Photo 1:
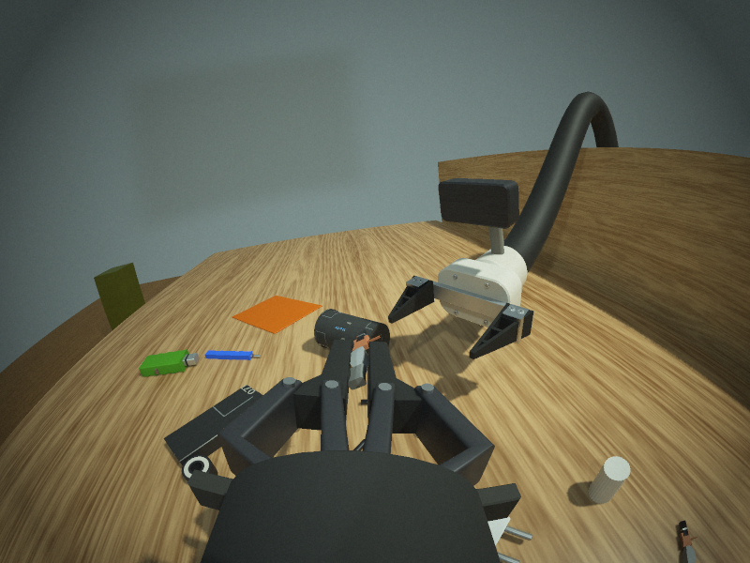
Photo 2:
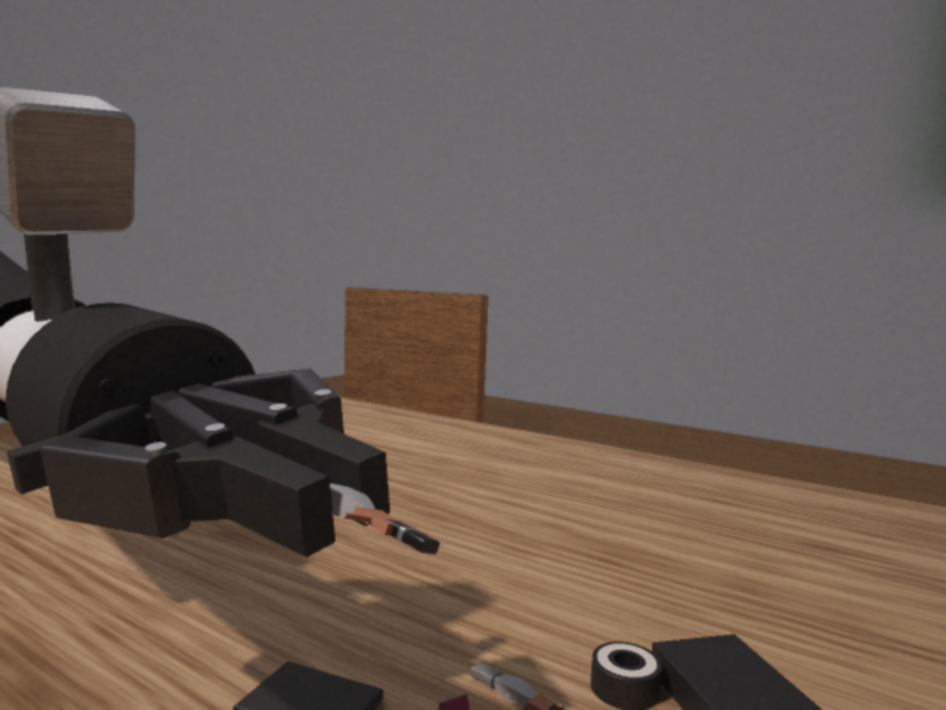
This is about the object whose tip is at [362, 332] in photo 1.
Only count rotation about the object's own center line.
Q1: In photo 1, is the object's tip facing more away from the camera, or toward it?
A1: Away
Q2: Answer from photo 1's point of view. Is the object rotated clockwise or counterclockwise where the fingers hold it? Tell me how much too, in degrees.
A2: Counterclockwise, 30°
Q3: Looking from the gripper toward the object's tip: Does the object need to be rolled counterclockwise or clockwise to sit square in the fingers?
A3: Clockwise
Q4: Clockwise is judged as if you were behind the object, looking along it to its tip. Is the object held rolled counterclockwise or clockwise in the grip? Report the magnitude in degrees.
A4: Counterclockwise, 30°
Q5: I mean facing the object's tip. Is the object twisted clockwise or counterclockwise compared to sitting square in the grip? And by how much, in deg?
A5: Clockwise, 30°
